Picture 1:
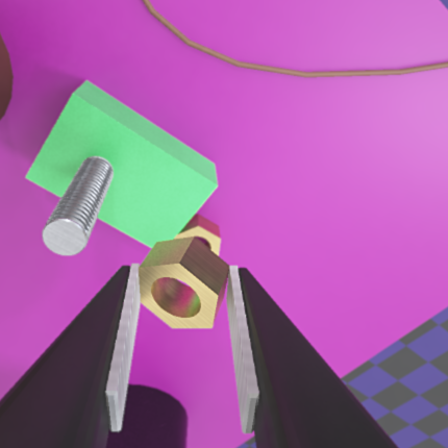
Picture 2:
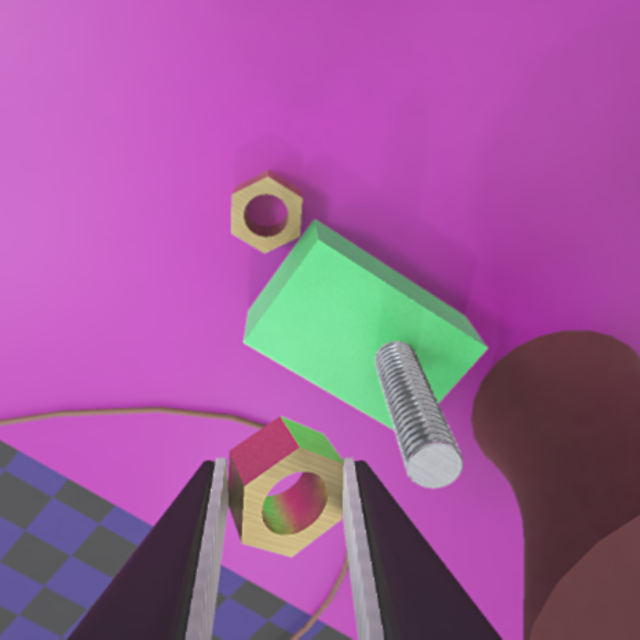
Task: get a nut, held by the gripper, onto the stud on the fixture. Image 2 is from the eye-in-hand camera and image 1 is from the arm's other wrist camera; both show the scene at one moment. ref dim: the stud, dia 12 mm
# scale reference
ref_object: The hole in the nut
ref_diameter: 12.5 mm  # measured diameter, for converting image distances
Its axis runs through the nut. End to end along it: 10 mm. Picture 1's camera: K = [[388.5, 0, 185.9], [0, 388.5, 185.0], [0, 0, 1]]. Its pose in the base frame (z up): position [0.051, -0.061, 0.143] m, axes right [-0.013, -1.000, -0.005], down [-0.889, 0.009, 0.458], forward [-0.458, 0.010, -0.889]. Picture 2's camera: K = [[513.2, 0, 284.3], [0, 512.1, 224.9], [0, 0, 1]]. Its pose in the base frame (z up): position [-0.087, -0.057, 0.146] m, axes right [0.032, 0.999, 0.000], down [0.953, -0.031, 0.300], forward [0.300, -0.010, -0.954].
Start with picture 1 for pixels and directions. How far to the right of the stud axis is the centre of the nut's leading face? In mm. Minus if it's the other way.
33.0
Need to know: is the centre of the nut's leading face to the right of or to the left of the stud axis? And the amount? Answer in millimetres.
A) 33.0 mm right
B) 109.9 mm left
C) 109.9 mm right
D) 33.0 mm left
A
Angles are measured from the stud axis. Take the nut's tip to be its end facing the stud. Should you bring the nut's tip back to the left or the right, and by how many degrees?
The left, 19°
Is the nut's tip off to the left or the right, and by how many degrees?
The right, 19°
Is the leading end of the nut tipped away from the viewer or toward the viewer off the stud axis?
Toward
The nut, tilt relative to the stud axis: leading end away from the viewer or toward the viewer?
Toward
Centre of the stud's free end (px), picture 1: [64, 238]
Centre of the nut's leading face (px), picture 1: [190, 268]
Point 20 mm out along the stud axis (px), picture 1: [37, 293]
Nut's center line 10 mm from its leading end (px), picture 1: [175, 297]
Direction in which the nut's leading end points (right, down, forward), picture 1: [0.36, -0.49, 0.80]
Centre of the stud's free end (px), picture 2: [435, 466]
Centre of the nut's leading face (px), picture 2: [276, 466]
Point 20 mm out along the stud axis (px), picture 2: [468, 555]
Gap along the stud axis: 5.2 mm
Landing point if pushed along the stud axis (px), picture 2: [276, 447]
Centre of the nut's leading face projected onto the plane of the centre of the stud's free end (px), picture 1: [190, 256]
